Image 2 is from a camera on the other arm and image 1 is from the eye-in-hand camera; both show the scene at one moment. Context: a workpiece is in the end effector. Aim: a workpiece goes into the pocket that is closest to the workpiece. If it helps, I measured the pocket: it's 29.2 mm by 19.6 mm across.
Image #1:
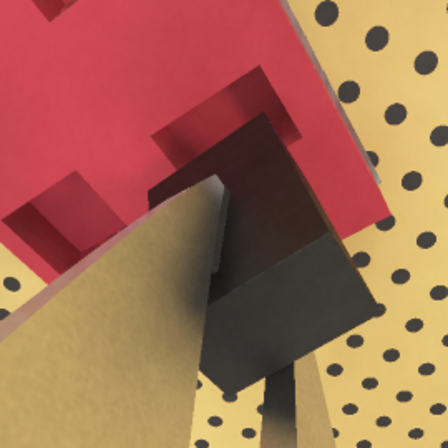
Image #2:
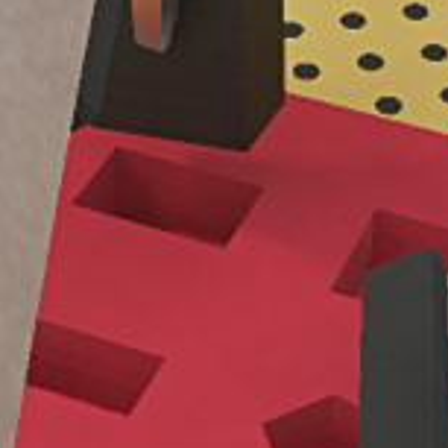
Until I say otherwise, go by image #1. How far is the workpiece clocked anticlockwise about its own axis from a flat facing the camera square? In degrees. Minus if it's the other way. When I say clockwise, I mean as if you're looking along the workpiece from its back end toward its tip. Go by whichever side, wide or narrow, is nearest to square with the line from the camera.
17
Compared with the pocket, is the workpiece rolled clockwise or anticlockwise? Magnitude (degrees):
0°
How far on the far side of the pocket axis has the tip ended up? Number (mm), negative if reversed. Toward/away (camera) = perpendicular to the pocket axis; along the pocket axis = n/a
4
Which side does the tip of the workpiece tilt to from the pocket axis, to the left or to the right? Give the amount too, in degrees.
8° left
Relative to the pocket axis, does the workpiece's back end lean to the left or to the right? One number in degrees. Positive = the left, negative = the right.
-8
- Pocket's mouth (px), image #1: [226, 136]
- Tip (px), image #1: [228, 185]
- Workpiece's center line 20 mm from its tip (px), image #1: [245, 237]
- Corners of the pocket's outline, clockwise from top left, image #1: [150, 136], [259, 64], [303, 137], [199, 198]
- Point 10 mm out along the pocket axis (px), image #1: [227, 156]
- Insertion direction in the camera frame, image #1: [-0.02, -0.63, 0.78]
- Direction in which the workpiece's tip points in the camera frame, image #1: [-0.16, -0.61, 0.77]
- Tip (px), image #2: [189, 115]
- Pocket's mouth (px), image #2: [168, 195]
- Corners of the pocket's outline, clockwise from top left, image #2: [116, 146], [265, 187], [224, 249], [70, 204]
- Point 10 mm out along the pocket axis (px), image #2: [171, 149]
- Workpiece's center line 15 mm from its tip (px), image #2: [185, 36]
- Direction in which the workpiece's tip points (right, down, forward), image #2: [0.04, 0.85, 0.53]
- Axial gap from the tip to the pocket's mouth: 16 mm
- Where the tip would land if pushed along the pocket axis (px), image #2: [185, 188]
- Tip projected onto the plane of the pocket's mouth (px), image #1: [227, 151]
